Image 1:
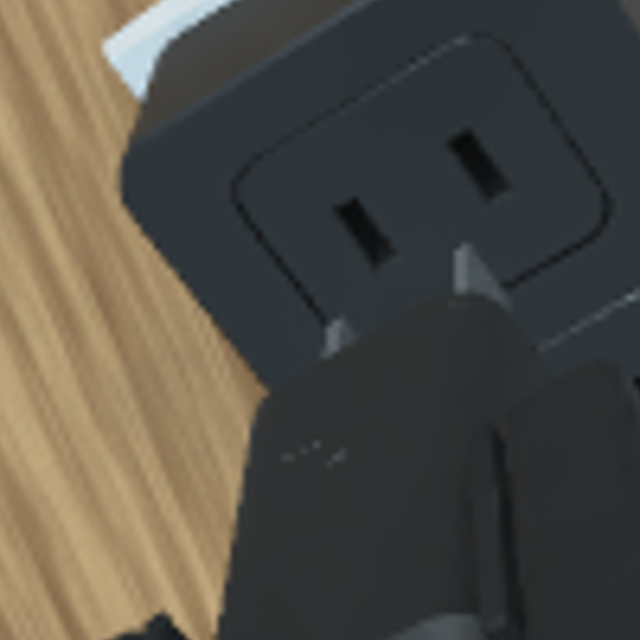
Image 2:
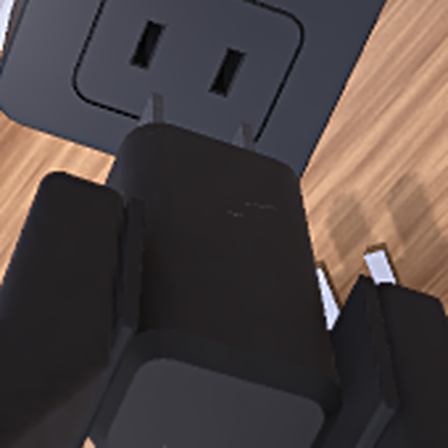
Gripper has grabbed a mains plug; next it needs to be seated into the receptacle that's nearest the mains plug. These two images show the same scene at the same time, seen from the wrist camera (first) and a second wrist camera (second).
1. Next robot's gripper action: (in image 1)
It's lined up and straight, so push it straight in.
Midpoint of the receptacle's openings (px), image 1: [422, 201]
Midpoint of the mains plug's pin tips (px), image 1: [418, 310]
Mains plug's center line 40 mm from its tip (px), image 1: [407, 576]
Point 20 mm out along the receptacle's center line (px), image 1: [418, 298]
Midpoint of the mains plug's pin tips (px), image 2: [193, 126]
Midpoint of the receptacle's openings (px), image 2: [188, 58]
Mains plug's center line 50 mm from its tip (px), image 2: [209, 349]
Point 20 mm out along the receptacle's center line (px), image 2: [192, 120]
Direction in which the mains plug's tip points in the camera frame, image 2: [-0.06, -0.43, 0.90]
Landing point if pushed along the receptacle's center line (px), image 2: [188, 58]
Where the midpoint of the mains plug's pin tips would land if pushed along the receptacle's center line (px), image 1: [422, 202]
